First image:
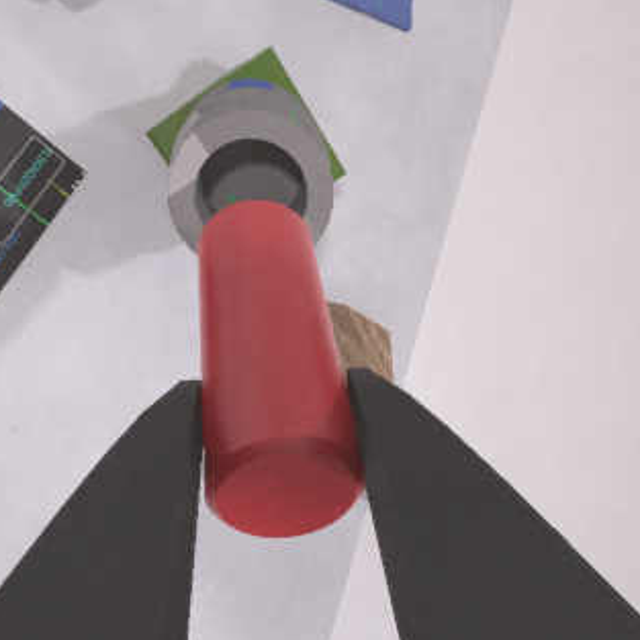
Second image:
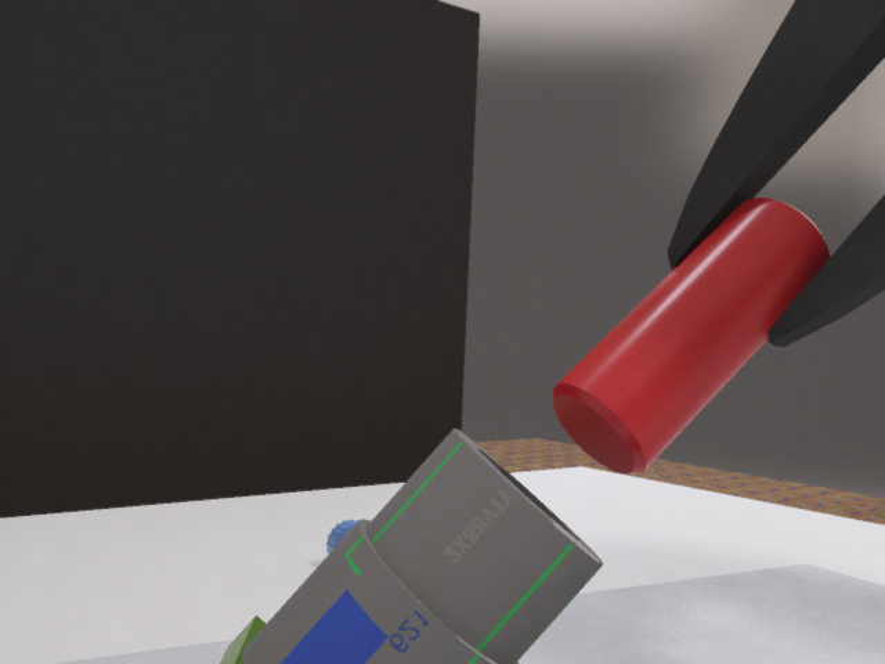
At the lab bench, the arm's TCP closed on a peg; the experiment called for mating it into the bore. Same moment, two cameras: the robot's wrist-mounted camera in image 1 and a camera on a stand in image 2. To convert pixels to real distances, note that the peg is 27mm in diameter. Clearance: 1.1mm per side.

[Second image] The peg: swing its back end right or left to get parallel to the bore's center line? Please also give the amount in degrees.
left, 2°

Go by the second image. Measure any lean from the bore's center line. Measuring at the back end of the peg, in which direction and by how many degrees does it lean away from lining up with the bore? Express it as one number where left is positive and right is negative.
-2°

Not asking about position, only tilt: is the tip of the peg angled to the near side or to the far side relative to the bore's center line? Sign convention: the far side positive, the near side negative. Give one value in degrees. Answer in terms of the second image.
-18

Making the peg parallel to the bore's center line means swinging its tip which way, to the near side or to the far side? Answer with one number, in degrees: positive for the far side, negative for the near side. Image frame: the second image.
18

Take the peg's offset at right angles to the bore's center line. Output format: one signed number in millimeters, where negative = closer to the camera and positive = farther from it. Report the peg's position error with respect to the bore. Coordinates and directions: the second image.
7.0

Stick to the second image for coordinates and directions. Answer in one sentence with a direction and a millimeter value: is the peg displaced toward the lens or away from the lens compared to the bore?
It is displaced 7.0 mm away from the lens.
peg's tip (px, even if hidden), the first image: [254, 245]
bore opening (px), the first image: [251, 196]
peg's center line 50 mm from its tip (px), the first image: [274, 399]
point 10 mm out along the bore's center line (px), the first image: [251, 206]
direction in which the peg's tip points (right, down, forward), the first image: [-0.12, -0.67, 0.73]
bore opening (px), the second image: [528, 494]
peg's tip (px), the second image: [592, 434]
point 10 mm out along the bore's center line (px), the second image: [559, 459]
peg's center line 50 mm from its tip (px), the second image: [730, 294]
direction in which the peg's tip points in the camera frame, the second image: [-0.70, 0.64, -0.32]
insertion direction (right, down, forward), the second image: [-0.67, 0.74, -0.02]
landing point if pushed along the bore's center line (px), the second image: [535, 498]
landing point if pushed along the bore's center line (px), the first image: [254, 224]

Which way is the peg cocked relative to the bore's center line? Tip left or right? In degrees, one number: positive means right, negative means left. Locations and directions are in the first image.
-3

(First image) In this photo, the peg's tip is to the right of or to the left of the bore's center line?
right

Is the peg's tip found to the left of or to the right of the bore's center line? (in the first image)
right
